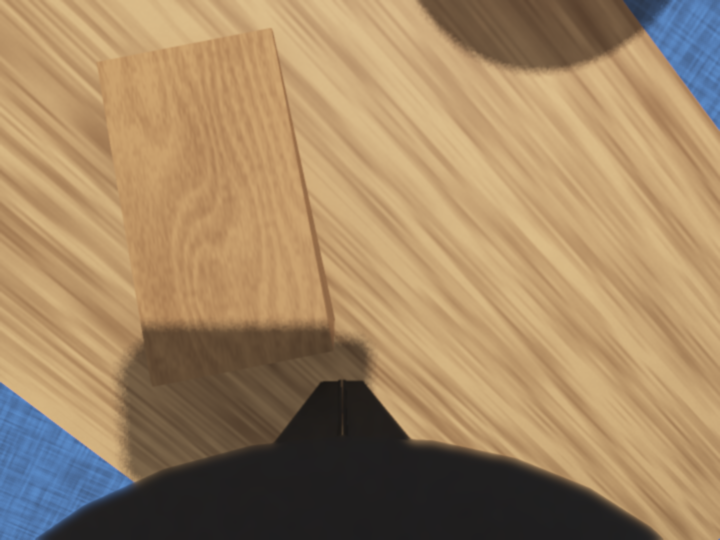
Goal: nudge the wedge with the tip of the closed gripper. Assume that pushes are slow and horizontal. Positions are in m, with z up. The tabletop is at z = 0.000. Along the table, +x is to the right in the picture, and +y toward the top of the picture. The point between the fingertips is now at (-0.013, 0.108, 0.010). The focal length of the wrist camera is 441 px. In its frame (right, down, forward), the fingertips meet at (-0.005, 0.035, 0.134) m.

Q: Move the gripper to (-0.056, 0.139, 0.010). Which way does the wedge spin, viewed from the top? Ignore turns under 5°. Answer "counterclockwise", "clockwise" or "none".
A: clockwise
